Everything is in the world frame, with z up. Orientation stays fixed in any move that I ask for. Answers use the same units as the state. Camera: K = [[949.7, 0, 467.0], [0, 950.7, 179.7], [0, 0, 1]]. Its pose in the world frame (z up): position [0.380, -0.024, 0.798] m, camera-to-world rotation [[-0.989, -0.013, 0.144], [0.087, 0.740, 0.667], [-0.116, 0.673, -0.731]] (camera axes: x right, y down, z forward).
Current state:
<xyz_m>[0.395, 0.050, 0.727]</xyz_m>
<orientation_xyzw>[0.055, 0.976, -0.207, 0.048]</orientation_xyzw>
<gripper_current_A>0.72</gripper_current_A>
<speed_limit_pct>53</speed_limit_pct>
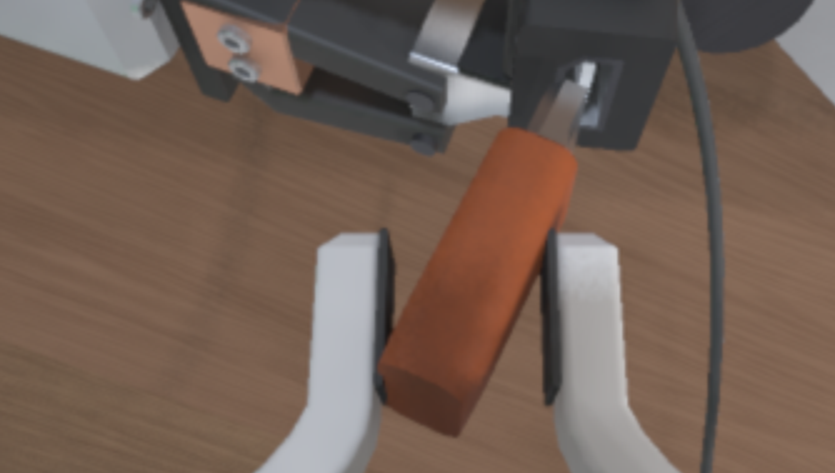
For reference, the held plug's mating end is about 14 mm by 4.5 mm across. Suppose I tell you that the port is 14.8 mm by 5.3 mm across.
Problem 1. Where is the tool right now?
[0.395, 0.050, 0.727]

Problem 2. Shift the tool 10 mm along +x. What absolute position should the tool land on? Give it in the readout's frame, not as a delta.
[0.405, 0.050, 0.727]
